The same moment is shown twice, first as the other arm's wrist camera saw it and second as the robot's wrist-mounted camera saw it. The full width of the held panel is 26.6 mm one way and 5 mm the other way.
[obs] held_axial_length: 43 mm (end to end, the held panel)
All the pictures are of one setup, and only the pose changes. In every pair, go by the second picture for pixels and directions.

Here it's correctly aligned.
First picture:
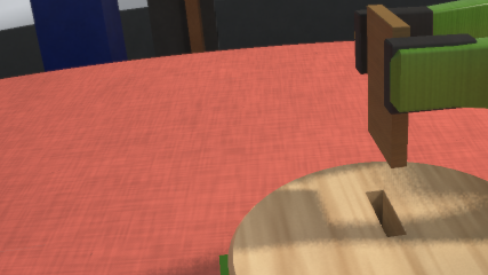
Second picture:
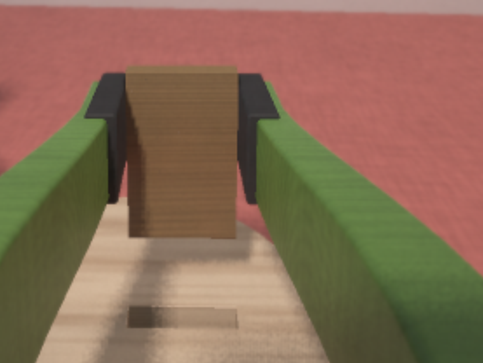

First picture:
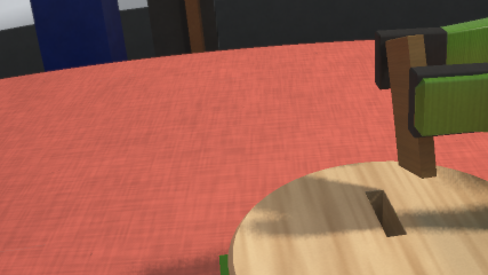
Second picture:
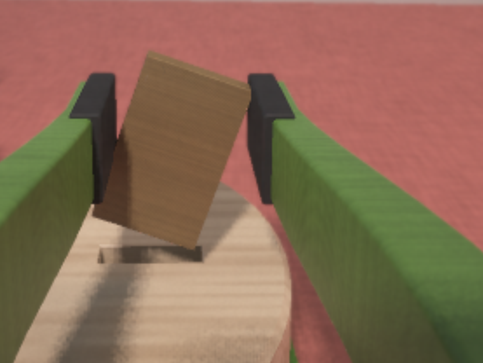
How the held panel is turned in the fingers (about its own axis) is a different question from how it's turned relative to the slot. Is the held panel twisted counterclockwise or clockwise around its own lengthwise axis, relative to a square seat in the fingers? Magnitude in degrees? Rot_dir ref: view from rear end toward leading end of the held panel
0 degrees
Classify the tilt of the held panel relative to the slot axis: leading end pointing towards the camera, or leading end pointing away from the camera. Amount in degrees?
0 degrees
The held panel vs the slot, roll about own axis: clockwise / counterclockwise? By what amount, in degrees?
clockwise, 1 degree

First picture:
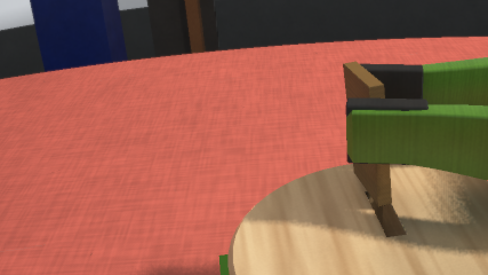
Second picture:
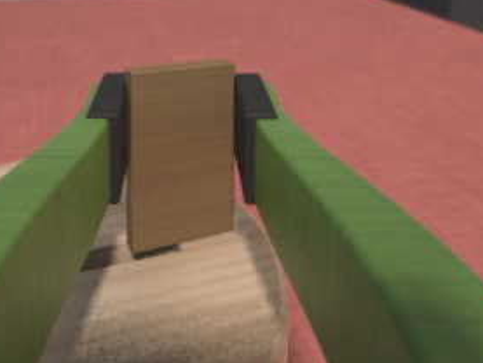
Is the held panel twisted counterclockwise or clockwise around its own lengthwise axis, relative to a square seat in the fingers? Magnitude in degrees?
counterclockwise, 22 degrees
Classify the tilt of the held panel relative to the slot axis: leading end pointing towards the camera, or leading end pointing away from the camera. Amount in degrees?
towards, 4 degrees
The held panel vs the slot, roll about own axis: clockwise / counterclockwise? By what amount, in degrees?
counterclockwise, 5 degrees
